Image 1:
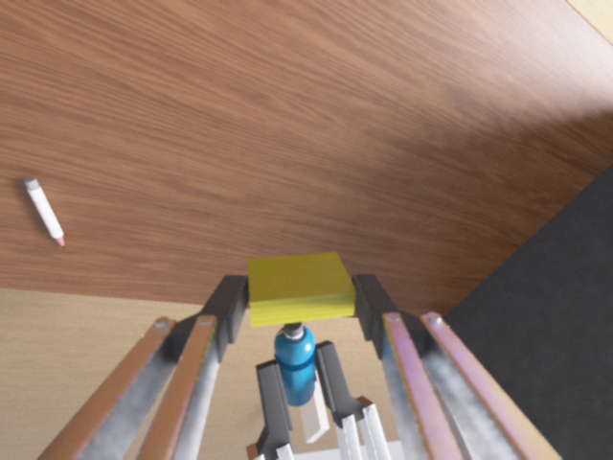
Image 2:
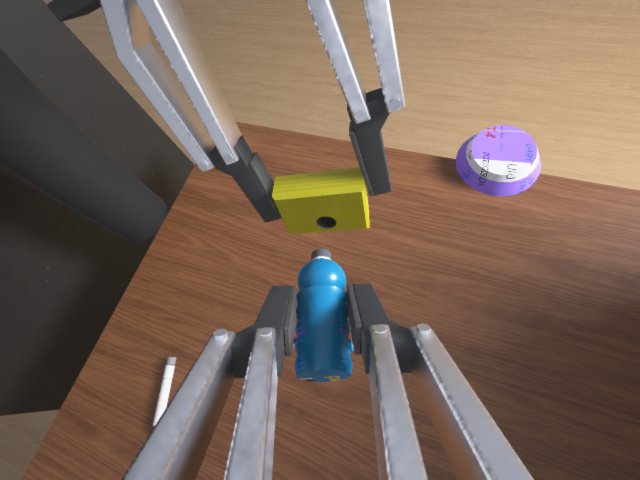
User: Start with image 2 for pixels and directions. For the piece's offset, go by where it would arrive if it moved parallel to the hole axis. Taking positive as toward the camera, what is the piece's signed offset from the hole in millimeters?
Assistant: +1.5 mm

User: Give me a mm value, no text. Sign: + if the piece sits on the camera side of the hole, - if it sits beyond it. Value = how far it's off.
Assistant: 1.5

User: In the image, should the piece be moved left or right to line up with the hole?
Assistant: Right

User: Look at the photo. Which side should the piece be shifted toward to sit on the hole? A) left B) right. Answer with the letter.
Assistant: B

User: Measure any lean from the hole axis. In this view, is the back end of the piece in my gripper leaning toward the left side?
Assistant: No
